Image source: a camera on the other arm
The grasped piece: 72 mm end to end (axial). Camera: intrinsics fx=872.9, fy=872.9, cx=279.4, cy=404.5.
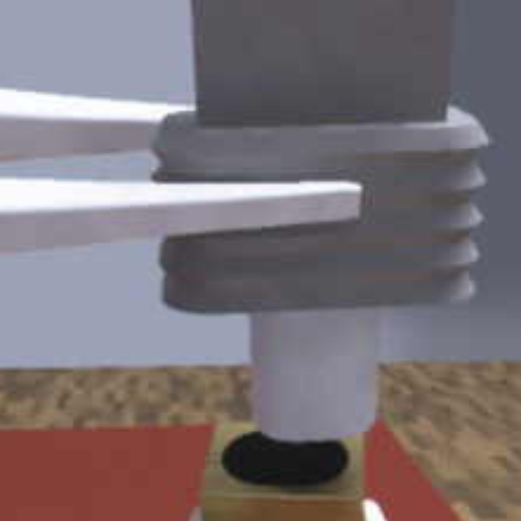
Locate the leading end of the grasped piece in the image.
[314, 420]
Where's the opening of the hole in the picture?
[285, 456]
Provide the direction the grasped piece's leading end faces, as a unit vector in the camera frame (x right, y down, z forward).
[0.01, 0.89, 0.45]
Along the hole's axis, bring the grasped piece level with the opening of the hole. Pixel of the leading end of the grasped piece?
[314, 449]
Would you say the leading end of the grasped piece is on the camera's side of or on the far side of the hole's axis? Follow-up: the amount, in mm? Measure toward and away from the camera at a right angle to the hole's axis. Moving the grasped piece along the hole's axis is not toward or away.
far side, 1.7 mm
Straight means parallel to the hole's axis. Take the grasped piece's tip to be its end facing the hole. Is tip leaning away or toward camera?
toward
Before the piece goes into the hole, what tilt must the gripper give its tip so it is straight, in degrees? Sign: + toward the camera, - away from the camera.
-8°
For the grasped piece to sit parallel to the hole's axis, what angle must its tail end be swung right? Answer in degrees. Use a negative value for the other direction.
-1
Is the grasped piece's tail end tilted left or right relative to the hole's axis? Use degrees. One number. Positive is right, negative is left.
1
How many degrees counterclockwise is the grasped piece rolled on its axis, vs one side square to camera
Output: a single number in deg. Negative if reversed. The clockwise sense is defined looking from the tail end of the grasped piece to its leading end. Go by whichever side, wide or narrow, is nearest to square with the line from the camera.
8
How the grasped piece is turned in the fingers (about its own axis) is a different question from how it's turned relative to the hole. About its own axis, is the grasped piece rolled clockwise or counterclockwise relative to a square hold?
counterclockwise
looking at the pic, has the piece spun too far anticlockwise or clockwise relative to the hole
anticlockwise
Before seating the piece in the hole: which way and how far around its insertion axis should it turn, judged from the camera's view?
clockwise 10°
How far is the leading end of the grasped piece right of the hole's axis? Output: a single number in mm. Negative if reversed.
4.8
